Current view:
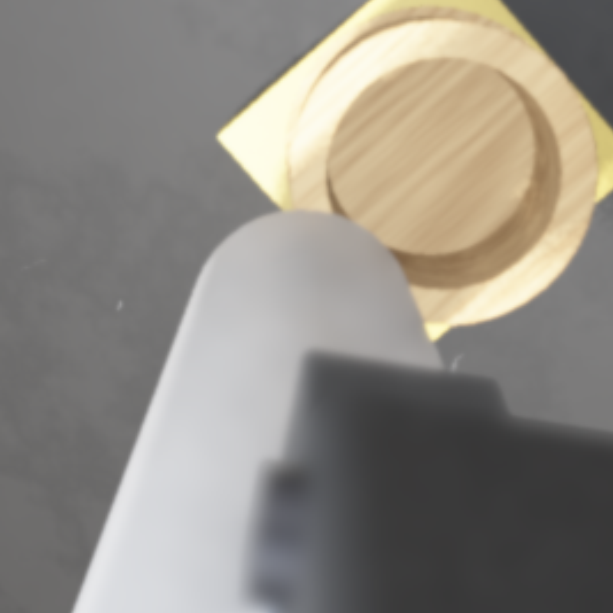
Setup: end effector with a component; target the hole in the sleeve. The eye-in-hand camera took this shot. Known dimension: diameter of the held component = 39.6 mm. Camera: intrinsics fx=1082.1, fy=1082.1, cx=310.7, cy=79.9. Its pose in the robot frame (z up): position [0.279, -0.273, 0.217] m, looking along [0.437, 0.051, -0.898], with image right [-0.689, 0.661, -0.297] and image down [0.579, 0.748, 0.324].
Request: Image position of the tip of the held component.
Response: [302, 319]
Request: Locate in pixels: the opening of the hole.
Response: [443, 174]
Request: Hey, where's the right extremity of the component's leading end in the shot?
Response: [413, 319]
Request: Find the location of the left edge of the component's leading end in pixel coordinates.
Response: [190, 320]
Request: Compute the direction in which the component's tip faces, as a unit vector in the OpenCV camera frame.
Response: [-0.01, -0.06, 1.00]
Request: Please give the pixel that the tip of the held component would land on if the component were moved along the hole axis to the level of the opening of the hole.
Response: [303, 309]
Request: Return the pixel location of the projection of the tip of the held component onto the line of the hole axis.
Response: [447, 180]
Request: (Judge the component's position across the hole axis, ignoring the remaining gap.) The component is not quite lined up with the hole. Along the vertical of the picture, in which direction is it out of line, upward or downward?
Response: Downward
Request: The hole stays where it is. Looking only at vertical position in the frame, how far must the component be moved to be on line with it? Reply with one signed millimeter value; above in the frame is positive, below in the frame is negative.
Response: +25.0 mm
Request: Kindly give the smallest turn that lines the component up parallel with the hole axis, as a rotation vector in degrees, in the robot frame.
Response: [0, 2, 0]
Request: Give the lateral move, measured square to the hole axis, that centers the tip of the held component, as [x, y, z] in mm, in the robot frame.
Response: [-33.1, -1.9, -13.4]
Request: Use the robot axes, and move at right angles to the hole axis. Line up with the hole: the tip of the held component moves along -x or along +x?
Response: -x
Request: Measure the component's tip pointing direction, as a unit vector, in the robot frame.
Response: [0.41, 0.00, -0.91]
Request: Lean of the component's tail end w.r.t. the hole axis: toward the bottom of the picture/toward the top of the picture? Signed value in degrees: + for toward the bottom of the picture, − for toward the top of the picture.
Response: -1.6
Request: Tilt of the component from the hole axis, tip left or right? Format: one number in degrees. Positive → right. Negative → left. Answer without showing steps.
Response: -1.9
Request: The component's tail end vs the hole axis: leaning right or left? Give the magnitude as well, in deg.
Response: 1.9° right
